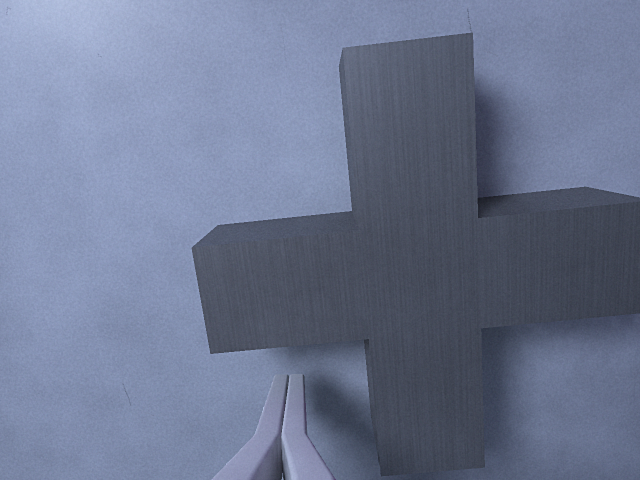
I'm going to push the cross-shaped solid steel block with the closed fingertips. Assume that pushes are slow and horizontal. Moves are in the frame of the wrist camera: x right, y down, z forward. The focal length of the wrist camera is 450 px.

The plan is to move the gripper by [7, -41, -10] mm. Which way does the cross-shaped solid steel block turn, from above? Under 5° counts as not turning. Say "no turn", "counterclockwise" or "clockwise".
clockwise

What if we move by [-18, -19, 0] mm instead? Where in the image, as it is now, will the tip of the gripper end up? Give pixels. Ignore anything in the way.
[230, 334]

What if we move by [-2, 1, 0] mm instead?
[284, 396]
